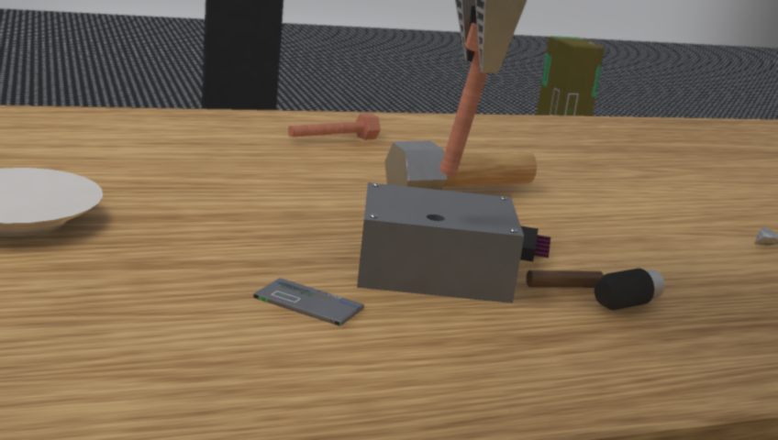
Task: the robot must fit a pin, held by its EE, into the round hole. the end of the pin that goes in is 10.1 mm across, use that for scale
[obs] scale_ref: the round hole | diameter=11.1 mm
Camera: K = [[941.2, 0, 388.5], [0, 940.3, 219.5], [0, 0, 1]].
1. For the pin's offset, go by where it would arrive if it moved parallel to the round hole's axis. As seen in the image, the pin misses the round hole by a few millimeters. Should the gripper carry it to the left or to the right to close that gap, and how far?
To the left, 3 mm
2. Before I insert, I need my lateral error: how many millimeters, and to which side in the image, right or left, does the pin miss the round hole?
3 mm, right
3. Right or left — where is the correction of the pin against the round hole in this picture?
Left
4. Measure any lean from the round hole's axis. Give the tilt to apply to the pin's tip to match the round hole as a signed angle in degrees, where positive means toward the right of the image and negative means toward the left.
+9°
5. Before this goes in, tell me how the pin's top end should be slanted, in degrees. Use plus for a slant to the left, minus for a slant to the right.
+9°
